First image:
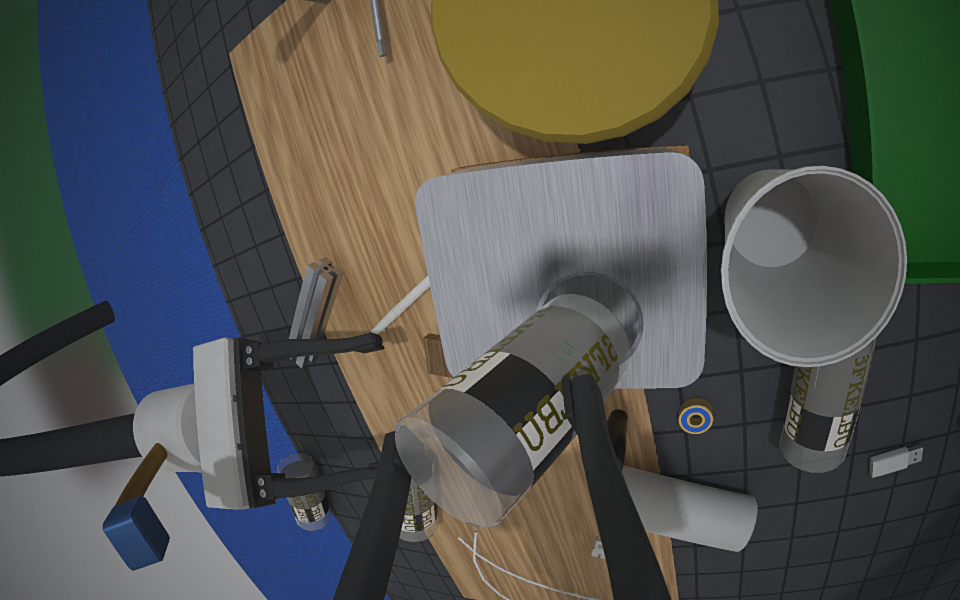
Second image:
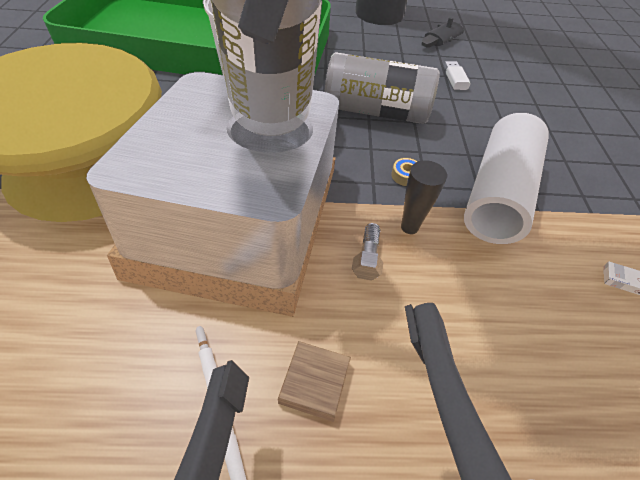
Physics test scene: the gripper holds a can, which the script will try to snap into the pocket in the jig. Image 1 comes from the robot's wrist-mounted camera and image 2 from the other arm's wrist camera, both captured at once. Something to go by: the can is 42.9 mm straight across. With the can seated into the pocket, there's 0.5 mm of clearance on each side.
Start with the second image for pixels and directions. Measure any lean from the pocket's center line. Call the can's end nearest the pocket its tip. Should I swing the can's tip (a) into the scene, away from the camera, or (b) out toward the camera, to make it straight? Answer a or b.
b
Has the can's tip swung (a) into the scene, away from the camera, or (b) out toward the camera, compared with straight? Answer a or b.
a
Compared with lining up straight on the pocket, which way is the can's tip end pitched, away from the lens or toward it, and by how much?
Away from the lens, 23°
